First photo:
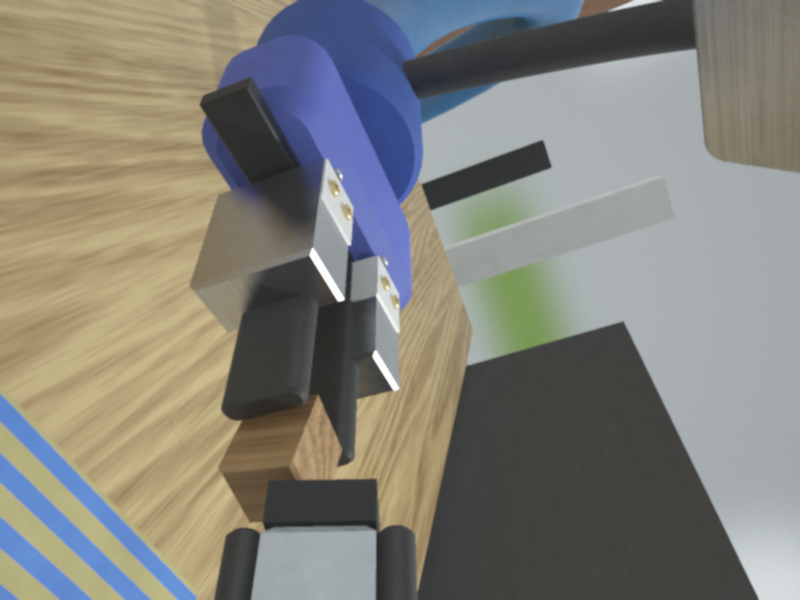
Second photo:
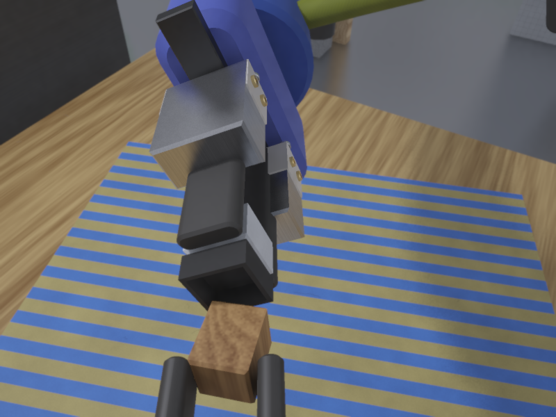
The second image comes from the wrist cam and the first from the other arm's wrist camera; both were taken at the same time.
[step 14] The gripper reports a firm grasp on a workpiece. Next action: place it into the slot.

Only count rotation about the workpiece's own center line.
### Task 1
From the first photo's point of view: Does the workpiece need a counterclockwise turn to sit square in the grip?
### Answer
yes
